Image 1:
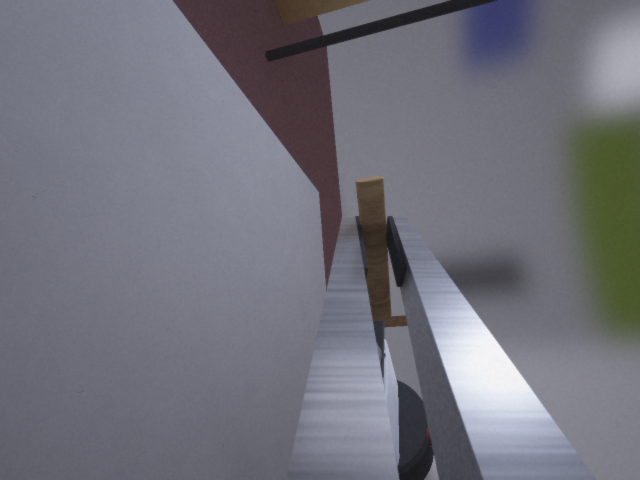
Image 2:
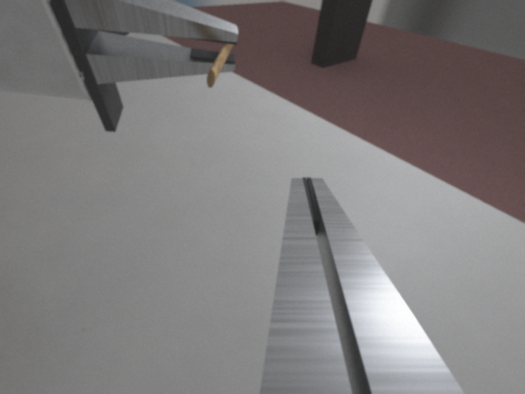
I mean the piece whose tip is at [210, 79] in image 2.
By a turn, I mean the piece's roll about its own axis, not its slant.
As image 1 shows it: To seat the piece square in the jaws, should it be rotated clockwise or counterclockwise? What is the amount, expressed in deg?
Clockwise, 5°

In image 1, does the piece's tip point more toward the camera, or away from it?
Away
